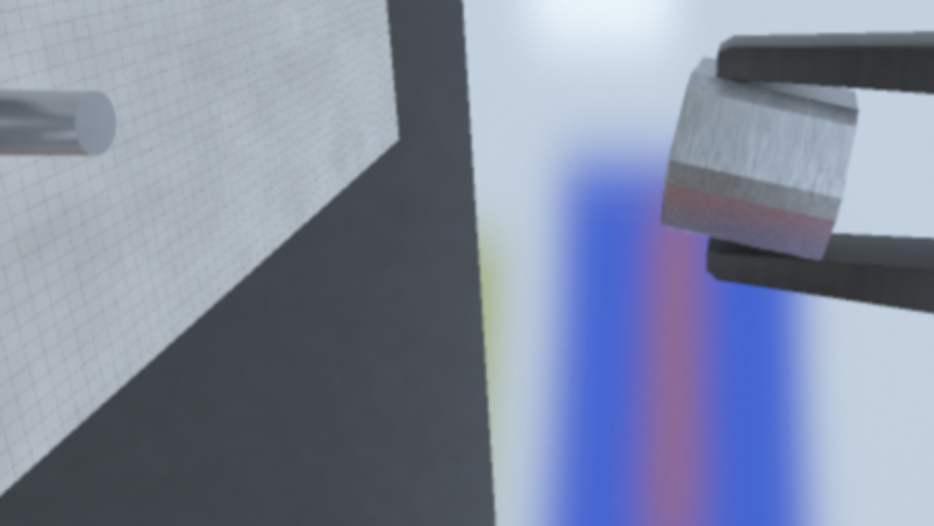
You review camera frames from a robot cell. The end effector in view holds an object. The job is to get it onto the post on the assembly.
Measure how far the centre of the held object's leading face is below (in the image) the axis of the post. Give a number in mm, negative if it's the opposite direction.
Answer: 1.3
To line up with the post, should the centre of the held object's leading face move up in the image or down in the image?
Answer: up
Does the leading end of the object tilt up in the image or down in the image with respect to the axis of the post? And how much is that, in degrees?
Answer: up, 12°
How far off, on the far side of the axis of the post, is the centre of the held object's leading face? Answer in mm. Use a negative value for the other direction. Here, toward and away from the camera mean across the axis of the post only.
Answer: 0.3
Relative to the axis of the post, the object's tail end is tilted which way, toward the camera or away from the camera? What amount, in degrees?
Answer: toward, 11°
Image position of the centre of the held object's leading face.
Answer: (681, 140)
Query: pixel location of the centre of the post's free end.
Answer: (96, 123)
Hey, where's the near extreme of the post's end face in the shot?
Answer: (75, 122)
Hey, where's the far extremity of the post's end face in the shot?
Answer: (116, 123)
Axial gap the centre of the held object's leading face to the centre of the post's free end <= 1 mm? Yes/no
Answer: no
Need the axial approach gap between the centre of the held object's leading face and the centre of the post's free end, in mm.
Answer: 62.3 mm
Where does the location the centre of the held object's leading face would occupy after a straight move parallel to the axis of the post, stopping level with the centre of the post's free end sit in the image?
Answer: (98, 135)
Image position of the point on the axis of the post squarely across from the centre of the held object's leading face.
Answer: (682, 129)
